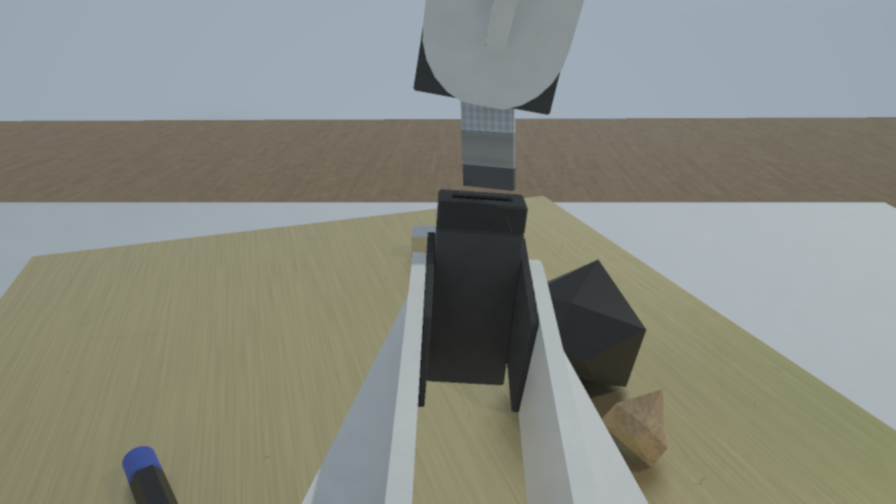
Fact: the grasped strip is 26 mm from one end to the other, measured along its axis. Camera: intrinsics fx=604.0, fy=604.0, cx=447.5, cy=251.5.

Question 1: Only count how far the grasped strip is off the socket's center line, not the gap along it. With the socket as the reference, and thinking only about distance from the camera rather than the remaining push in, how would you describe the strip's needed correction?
Further from the camera
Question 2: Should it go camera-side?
No.
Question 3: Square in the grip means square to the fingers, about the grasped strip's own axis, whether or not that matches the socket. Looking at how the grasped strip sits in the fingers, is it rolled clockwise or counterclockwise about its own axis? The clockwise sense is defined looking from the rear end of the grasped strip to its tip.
clockwise
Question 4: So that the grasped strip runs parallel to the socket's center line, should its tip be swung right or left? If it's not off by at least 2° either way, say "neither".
left
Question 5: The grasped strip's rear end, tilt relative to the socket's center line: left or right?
left
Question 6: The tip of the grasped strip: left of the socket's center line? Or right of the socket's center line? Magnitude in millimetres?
1.0 mm right
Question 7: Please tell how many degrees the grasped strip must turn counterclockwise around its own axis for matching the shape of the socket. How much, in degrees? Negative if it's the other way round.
27
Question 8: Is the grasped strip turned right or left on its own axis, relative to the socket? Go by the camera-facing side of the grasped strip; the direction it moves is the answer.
left
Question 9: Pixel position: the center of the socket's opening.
(482, 197)
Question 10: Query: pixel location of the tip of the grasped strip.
(489, 187)
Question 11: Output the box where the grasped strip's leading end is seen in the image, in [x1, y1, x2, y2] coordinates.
[463, 183, 515, 191]
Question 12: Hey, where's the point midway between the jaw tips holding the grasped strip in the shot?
(480, 99)
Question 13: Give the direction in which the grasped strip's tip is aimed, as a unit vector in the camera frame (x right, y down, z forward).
[0.05, 0.91, 0.42]
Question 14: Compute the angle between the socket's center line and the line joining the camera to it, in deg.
71
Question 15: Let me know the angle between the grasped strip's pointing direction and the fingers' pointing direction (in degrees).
13
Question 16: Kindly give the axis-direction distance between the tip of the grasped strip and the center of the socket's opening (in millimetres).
2.5
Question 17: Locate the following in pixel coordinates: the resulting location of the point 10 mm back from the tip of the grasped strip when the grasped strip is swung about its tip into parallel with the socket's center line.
(495, 131)
